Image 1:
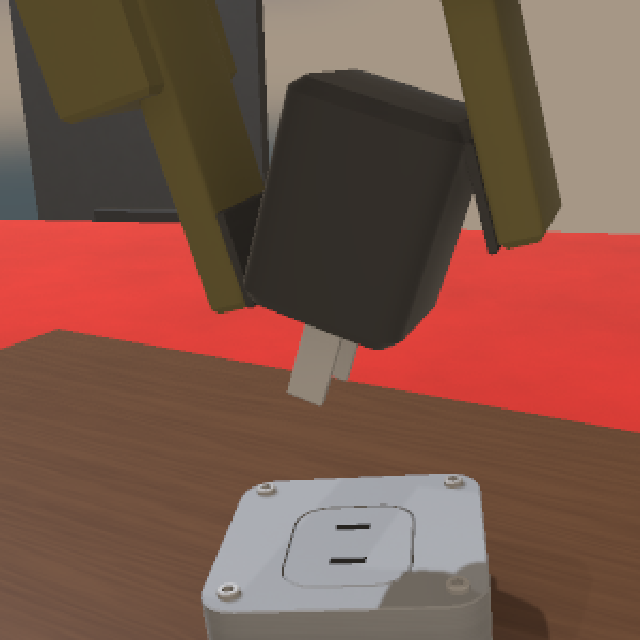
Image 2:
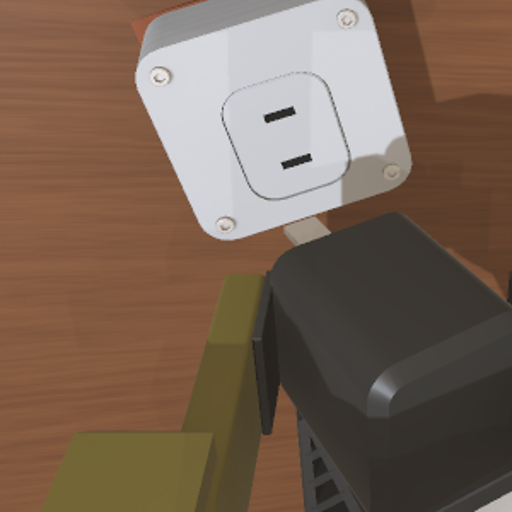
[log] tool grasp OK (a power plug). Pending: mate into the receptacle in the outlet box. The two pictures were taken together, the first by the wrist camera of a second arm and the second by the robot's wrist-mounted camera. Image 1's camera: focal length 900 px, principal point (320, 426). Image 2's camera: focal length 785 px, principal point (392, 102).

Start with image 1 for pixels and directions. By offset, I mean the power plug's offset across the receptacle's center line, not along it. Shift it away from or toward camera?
Away
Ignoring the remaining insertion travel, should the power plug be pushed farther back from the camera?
Yes.
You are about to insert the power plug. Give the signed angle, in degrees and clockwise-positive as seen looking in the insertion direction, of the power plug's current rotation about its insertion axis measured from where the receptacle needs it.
+14°
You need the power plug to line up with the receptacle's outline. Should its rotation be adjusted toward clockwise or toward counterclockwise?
It should be adjusted toward counterclockwise.
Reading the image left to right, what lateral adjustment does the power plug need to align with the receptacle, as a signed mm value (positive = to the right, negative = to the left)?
+3 mm
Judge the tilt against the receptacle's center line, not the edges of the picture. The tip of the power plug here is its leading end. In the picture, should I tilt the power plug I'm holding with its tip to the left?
No
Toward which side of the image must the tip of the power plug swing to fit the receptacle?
Right
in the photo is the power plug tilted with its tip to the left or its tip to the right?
left
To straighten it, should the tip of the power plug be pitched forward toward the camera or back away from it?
The tip should be pitched forward toward the camera.
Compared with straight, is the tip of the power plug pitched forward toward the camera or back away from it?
The tip is pitched back away from the camera.
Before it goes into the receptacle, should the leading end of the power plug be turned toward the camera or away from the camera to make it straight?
toward
